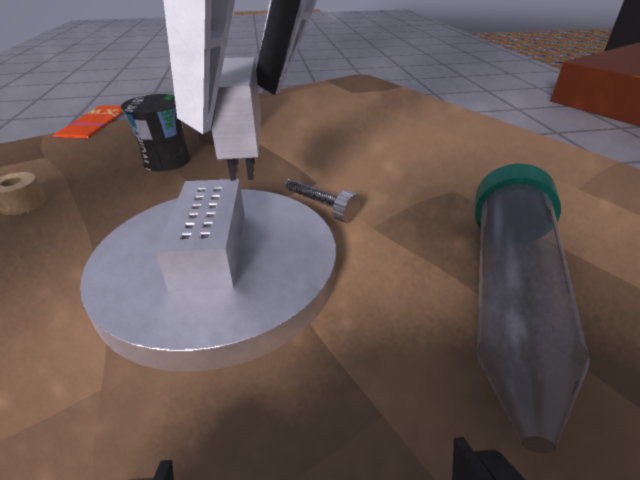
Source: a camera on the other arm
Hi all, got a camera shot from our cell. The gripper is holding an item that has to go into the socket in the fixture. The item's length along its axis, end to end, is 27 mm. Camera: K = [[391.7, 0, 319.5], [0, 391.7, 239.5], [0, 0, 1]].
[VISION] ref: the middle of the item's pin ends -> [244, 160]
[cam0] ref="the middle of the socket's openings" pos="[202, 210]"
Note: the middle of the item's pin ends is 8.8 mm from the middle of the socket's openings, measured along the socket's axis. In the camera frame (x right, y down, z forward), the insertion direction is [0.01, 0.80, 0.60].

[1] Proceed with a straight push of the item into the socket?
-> Not yet. Shift the item 15 mm left and 12 mm toward the camera. Then slide it straight in.

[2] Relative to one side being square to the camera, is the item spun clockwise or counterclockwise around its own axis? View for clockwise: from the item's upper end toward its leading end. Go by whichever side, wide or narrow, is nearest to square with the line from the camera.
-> clockwise

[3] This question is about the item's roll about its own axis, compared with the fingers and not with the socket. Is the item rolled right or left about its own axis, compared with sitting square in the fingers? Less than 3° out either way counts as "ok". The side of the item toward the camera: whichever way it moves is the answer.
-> right

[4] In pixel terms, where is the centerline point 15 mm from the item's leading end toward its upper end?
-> [238, 113]

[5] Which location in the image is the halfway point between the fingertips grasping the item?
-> [234, 103]

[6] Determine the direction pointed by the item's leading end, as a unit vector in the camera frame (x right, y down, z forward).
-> [0.01, 0.80, 0.60]

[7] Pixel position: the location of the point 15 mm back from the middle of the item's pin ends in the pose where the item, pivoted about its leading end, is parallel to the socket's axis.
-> [238, 113]

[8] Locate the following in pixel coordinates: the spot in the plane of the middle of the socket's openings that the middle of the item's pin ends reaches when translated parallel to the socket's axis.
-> [248, 184]
